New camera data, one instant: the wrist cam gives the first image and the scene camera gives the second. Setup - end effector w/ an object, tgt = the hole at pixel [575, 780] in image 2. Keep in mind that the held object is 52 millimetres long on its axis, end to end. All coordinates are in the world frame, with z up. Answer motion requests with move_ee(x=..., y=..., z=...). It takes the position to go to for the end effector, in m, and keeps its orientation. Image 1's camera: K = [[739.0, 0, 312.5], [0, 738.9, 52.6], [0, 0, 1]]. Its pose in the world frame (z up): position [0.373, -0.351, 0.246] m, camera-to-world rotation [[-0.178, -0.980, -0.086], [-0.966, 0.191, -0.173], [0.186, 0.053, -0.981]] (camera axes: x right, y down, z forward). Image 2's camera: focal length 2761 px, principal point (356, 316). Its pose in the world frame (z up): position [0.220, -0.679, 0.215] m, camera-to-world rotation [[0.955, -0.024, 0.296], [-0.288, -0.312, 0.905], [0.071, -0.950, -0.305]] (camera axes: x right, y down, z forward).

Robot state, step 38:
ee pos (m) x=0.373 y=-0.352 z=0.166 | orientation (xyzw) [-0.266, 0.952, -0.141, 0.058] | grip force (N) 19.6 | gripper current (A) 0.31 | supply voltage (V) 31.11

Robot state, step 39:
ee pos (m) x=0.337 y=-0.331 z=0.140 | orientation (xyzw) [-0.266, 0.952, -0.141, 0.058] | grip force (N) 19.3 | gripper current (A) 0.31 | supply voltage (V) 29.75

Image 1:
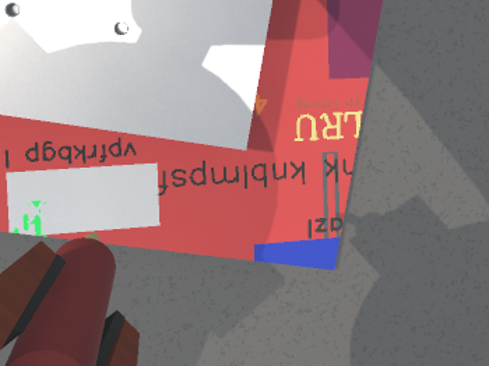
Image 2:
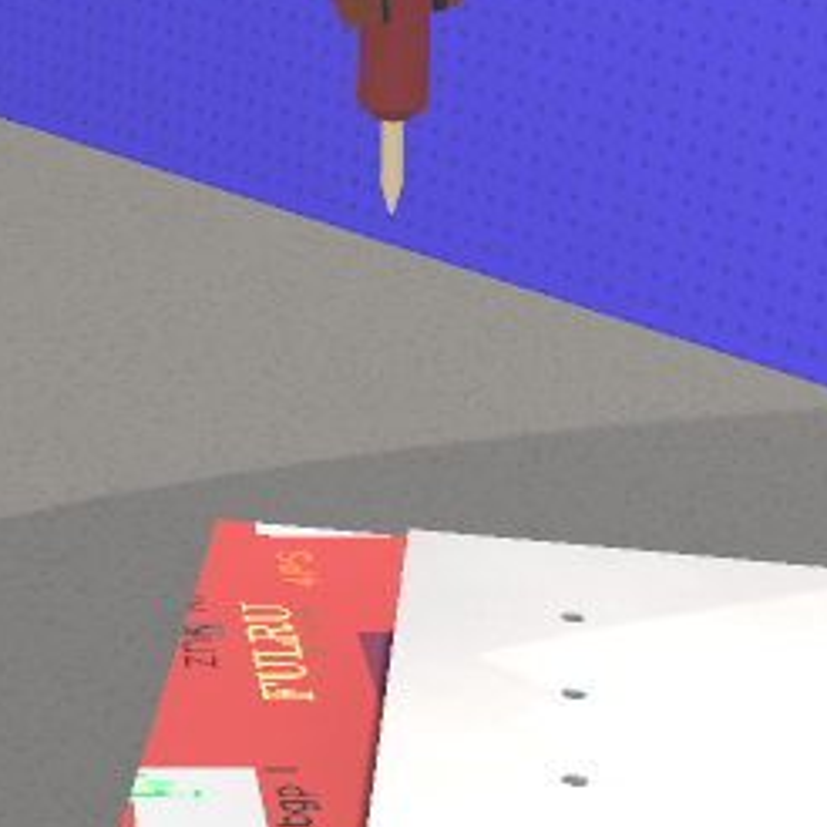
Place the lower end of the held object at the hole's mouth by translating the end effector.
move_ee(x=0.371, y=-0.336, z=0.053)
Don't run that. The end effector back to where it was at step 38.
move_ee(x=0.373, y=-0.352, z=0.166)
